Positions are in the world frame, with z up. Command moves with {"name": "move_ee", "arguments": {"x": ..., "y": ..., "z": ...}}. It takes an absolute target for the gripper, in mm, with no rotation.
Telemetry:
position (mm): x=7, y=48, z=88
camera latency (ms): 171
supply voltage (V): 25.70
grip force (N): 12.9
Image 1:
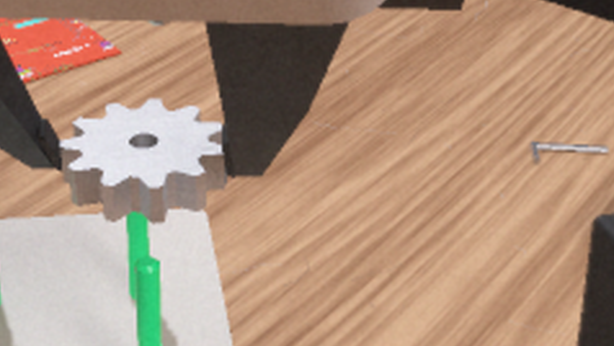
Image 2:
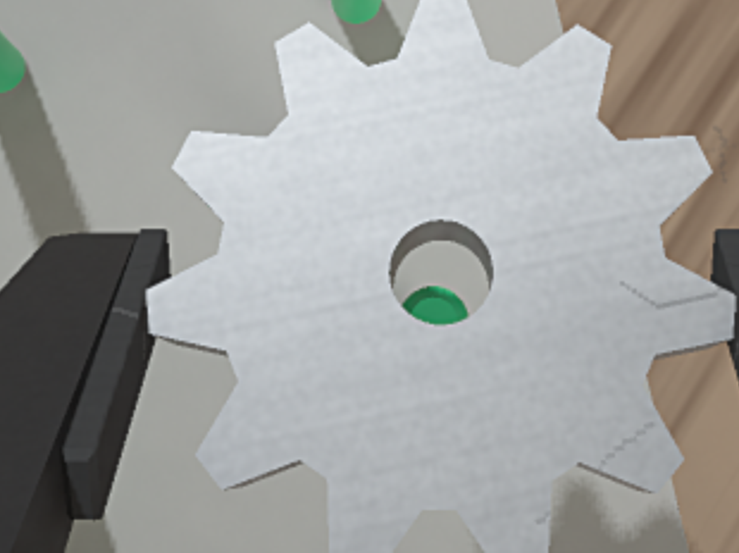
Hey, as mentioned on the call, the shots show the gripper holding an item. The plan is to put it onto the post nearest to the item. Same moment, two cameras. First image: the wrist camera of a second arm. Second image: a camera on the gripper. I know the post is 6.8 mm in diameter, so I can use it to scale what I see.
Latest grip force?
12.9 N

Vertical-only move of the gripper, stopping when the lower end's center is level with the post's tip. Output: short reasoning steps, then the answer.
Now at x=7, y=48, z=88
Move by x=0, y=0, z=-27
x: 7 + 0 = 7
y: 48 + 0 = 48
z: 88 - 27 = 61
Answer: {"name": "move_ee", "arguments": {"x": 7, "y": 48, "z": 61}}

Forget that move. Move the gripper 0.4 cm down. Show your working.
Now at x=7, y=48, z=88
Move by x=0, y=0, z=-4
x: 7 + 0 = 7
y: 48 + 0 = 48
z: 88 - 4 = 84
Answer: {"name": "move_ee", "arguments": {"x": 7, "y": 48, "z": 84}}
